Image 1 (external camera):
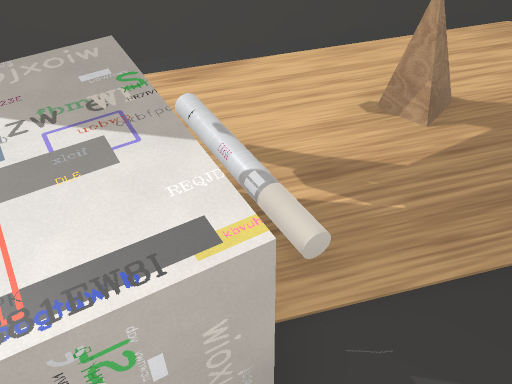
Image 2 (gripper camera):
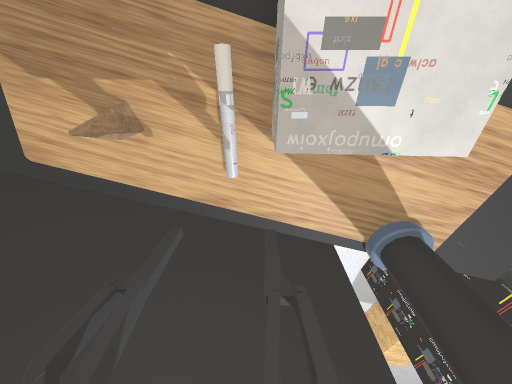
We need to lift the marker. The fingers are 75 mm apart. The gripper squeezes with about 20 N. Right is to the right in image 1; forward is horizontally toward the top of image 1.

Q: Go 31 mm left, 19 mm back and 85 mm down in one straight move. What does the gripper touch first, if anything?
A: Nothing
